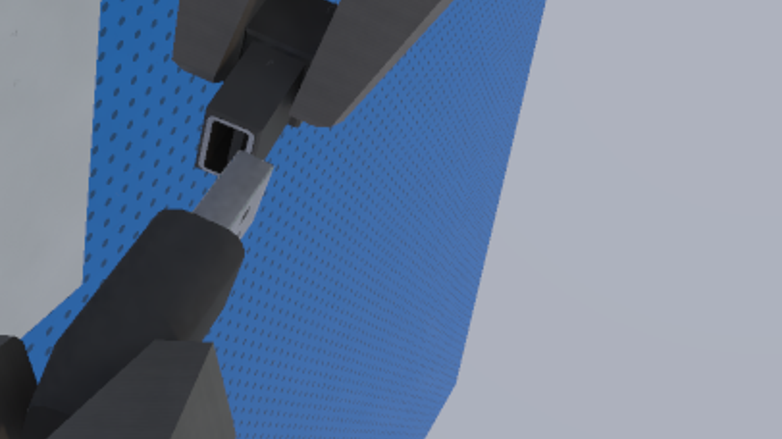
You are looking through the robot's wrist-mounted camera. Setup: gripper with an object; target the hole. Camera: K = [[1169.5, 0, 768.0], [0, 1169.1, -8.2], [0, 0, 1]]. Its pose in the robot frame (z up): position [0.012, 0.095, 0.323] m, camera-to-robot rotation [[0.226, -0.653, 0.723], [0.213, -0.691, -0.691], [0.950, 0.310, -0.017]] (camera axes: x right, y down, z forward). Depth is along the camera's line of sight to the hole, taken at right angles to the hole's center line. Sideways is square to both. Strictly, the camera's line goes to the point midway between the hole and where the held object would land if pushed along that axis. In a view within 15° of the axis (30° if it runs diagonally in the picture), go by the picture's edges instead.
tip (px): [246, 185]
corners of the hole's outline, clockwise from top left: [213, 118], [249, 134], [238, 181], [203, 166]
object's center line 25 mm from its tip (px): [126, 352]
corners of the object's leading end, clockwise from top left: [239, 147], [275, 164], [252, 221], [218, 206]
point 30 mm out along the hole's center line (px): [96, 345]
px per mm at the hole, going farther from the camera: 3.8
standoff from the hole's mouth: 12 mm
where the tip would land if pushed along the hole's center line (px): [292, 112]
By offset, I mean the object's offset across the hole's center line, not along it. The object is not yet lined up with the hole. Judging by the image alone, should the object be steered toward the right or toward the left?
Toward the left
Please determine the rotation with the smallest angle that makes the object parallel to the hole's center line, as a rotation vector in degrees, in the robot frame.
[0, 0, 8]
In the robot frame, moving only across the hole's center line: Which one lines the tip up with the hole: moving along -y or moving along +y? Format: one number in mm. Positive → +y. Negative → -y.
-13
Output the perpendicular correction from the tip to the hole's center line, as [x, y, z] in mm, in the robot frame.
[-0.6, -12.9, -10.3]
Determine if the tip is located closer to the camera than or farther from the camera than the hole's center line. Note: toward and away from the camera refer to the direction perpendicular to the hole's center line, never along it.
closer
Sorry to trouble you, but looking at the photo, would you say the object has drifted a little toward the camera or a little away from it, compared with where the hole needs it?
toward
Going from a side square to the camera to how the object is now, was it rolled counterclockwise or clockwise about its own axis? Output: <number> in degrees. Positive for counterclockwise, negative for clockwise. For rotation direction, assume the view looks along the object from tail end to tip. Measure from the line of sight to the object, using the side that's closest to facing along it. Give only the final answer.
9
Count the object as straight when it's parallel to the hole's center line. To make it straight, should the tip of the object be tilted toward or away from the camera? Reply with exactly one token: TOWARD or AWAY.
TOWARD
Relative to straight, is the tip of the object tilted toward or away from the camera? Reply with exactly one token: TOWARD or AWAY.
AWAY
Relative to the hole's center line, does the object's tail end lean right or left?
left
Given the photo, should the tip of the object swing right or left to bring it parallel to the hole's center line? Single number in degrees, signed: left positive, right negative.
3
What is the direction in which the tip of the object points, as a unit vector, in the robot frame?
[0.99, -0.14, -0.06]
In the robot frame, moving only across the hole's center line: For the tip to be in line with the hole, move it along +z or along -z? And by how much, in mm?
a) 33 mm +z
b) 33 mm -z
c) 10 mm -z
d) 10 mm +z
c
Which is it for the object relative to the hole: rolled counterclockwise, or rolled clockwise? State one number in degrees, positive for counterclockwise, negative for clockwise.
-1
